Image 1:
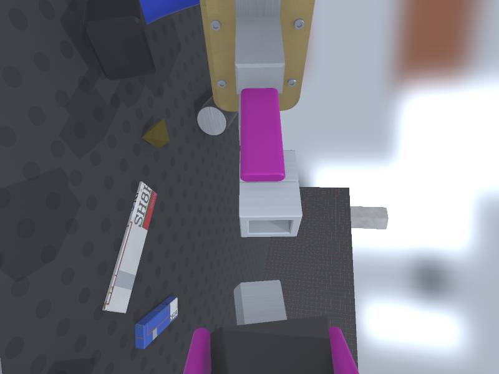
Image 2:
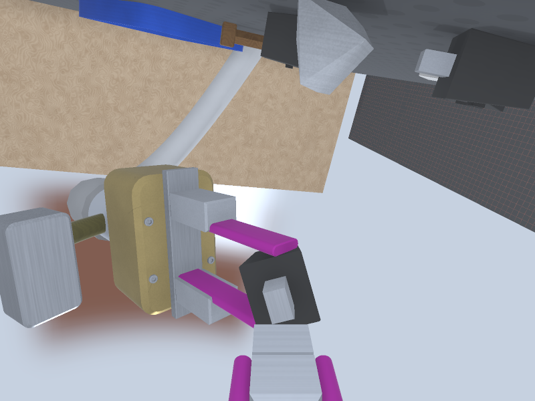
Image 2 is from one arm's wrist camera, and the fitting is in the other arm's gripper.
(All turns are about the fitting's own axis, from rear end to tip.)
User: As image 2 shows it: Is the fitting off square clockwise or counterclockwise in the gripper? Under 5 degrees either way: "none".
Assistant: Counterclockwise
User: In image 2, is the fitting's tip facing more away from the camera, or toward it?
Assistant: Toward
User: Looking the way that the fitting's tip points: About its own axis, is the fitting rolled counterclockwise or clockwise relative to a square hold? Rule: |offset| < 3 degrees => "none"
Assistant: Clockwise
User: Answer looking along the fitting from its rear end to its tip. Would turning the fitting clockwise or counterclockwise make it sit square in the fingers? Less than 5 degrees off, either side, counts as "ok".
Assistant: Counterclockwise
